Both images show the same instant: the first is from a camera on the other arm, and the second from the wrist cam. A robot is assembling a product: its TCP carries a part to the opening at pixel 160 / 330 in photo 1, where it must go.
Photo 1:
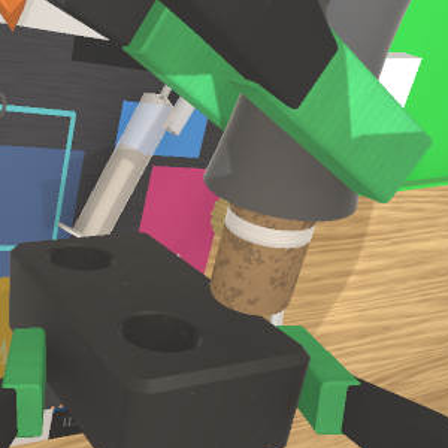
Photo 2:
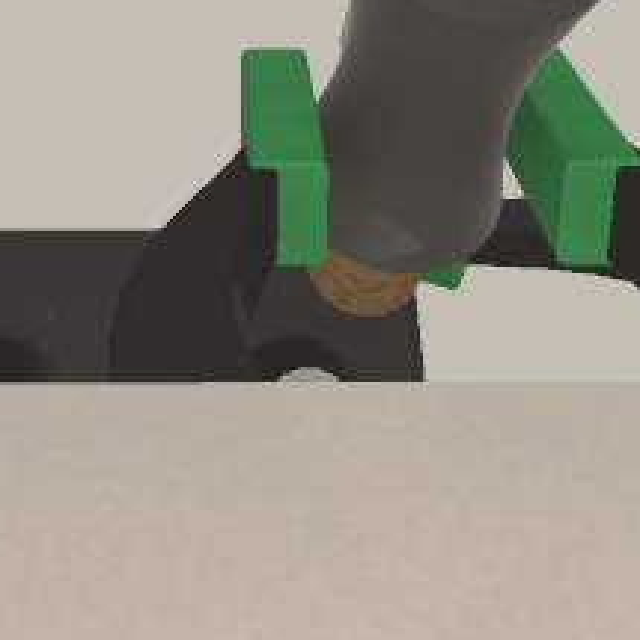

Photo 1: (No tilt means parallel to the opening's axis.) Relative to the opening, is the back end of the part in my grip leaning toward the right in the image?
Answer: Yes
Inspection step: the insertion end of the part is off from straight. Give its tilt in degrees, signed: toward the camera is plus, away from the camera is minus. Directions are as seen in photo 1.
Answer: -5°
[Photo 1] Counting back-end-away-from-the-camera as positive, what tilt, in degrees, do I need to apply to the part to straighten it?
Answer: 5 degrees
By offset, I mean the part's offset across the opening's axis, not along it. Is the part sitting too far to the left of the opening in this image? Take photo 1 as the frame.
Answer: No
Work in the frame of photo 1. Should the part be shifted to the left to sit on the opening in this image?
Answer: Yes
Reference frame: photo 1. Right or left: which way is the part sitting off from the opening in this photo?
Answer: right
